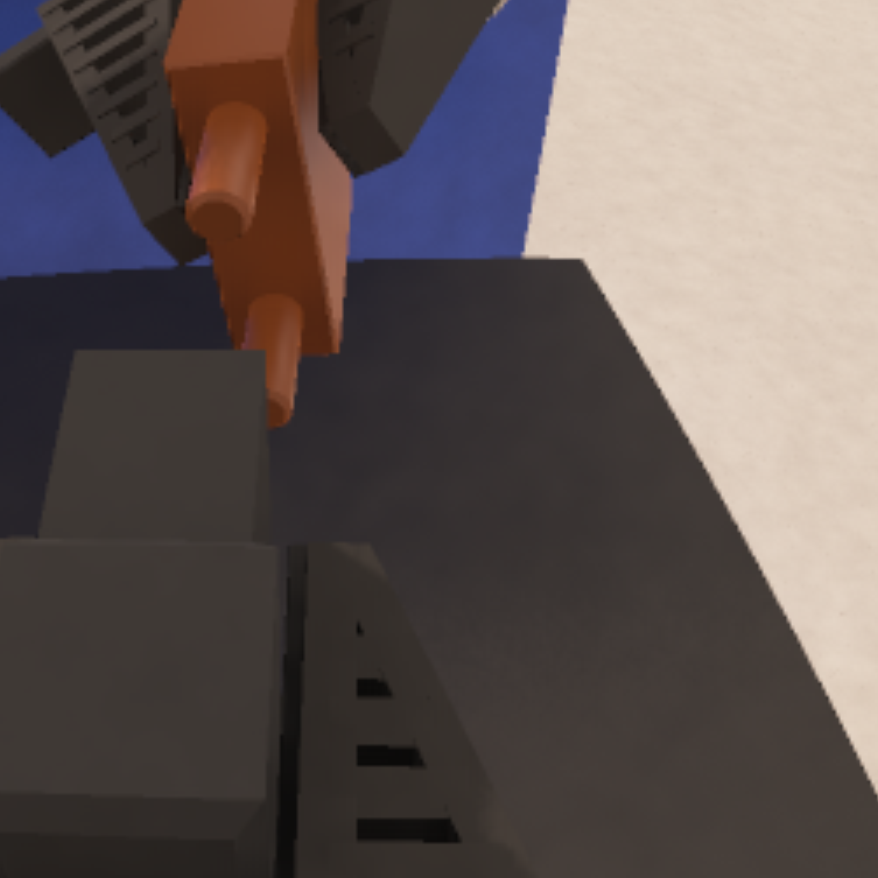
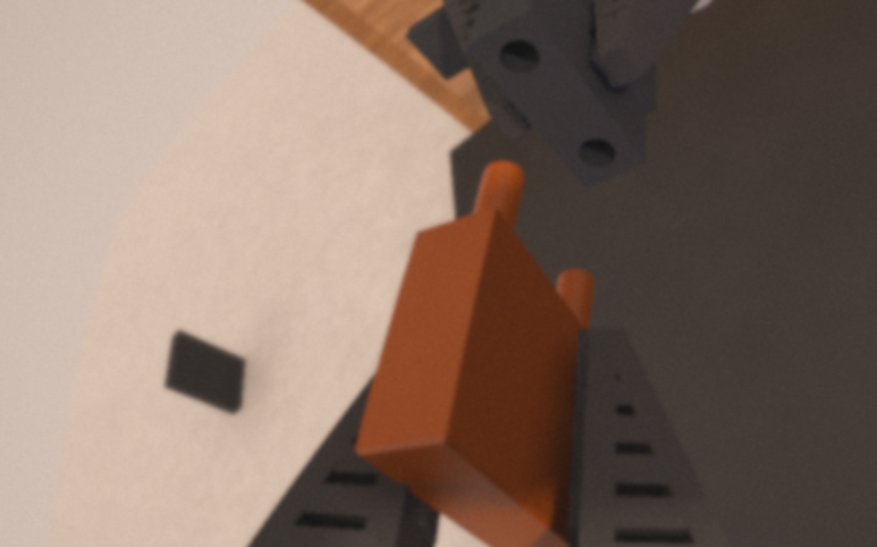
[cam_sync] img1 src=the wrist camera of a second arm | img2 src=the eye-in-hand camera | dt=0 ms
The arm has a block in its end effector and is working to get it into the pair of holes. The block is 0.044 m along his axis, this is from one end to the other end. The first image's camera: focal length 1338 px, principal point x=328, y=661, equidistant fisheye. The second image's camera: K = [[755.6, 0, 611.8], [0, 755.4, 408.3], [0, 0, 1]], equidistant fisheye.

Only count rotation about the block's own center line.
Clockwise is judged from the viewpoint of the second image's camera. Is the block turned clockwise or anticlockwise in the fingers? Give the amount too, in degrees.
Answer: 25° anticlockwise
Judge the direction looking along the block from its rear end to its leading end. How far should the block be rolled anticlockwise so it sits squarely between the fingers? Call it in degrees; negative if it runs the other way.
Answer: -25
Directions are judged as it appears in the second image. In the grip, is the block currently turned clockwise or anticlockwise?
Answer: anticlockwise
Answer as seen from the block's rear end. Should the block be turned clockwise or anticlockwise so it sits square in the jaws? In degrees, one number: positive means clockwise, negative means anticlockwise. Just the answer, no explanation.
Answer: 25
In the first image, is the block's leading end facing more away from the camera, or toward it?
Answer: toward
